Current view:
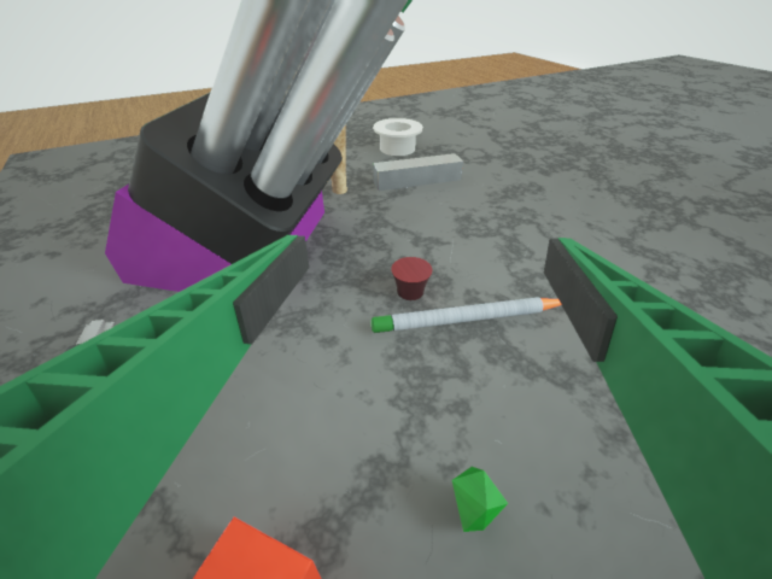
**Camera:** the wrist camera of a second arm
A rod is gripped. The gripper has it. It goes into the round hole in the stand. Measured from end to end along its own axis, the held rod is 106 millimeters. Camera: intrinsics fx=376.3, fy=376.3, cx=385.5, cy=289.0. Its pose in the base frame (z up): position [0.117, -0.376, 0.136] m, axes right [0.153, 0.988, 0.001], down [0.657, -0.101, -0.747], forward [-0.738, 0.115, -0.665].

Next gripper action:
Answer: It's lined up and straight, so guide it straight in.

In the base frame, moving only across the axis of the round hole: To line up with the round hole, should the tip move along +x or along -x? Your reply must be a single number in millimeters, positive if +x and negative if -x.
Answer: -1.4

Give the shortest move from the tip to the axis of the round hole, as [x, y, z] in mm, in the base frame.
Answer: [-1.4, 1.1, -0.4]

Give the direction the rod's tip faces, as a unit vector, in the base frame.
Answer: [-0.21, -0.55, -0.81]

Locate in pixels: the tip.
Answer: (271, 183)

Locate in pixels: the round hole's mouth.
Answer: (269, 191)

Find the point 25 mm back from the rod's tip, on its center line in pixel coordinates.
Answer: (294, 140)

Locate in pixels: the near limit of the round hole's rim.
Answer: (261, 206)

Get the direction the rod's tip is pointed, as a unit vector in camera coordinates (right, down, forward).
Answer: [-0.58, 0.53, 0.63]

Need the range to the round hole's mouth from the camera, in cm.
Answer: 18.7 cm

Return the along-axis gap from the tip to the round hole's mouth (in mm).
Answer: 5.7

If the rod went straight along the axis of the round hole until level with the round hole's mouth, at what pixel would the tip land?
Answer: (266, 192)

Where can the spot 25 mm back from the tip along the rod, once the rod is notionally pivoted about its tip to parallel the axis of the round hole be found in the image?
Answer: (294, 140)

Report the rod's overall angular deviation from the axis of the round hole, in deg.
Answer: 0
